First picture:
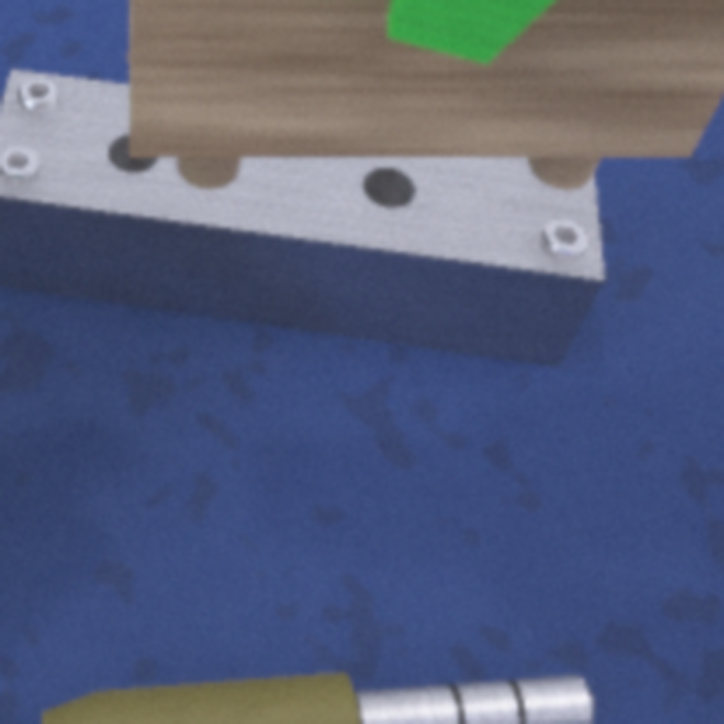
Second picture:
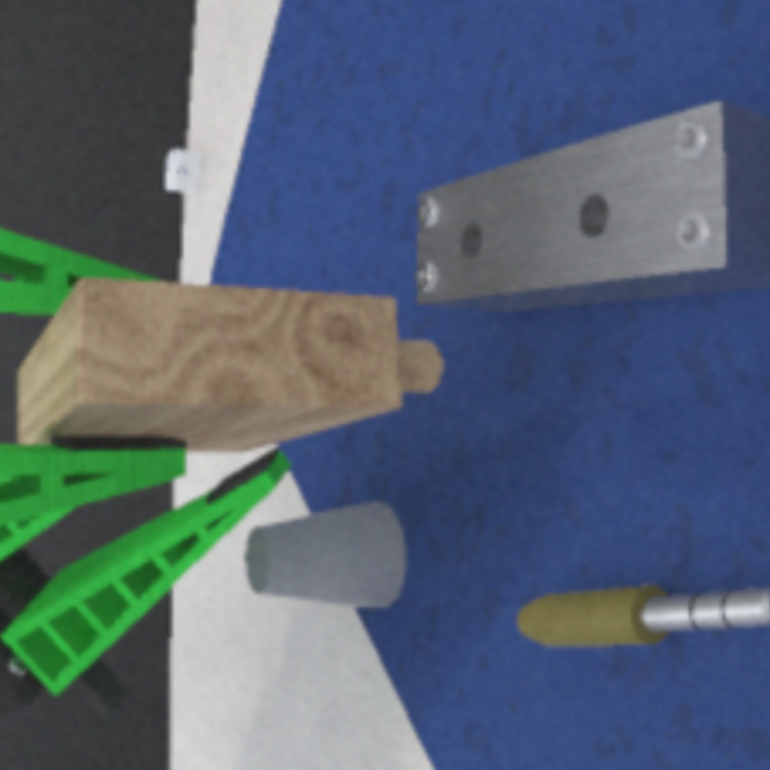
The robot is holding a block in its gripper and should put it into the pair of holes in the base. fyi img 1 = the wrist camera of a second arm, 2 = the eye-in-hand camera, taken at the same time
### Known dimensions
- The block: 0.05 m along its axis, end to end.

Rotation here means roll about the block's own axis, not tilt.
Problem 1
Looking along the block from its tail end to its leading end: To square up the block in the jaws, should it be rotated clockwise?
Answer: yes
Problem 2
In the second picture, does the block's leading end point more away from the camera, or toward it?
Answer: away
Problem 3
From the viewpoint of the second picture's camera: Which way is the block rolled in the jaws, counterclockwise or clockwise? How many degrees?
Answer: counterclockwise, 10°
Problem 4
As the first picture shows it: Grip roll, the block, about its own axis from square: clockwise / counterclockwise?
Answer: counterclockwise
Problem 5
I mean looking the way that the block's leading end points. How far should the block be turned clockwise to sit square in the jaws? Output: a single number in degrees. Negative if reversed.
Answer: 10
